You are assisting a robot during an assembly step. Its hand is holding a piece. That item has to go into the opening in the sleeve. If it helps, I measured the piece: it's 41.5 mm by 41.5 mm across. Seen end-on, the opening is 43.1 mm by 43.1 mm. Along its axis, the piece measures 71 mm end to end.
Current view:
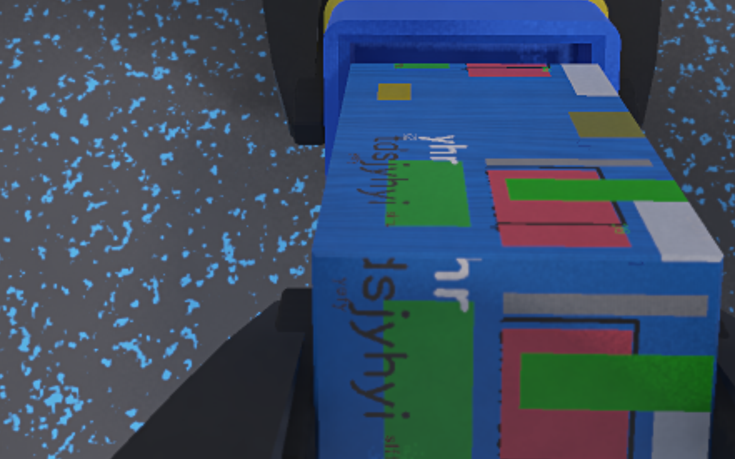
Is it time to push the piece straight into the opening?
Yes. It's lined up and straight, so slide it straight in.

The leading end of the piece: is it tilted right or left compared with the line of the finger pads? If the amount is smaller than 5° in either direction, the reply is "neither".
neither
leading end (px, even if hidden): [472, 178]
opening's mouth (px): [469, 161]
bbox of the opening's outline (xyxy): [349, 45, 594, 273]
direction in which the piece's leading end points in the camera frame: [0.04, -0.20, 0.98]
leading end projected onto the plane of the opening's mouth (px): [469, 161]
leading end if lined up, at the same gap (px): [472, 178]
